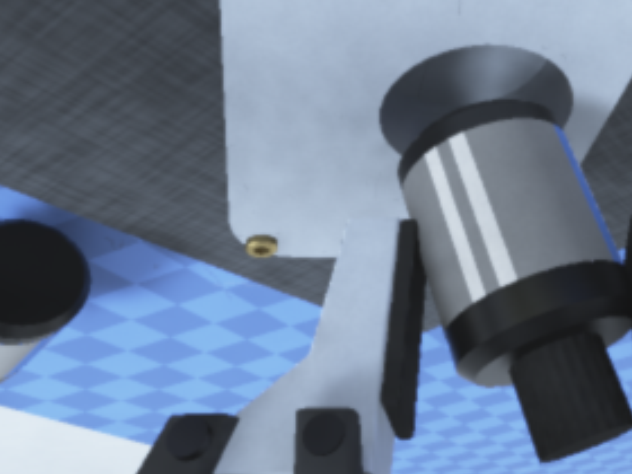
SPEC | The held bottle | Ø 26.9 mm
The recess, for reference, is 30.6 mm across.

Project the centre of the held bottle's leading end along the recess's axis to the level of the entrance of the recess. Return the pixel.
[474, 132]

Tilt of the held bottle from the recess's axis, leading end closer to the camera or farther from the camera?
Closer

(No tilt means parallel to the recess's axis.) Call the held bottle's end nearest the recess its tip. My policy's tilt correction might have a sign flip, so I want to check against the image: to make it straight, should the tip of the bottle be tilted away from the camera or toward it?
The tip should be tilted away from the camera.

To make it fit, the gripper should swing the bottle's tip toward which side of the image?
Right

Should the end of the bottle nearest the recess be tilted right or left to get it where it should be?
right

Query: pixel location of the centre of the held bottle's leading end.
[476, 144]

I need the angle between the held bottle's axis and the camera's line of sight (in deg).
60°

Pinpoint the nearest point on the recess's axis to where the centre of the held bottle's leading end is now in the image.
[479, 127]

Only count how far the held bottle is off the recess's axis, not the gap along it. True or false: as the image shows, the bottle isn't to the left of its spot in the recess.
False

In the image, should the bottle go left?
No

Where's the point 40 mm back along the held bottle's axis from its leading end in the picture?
[568, 389]

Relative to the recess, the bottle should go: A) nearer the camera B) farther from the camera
A

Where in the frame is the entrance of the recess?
[477, 115]
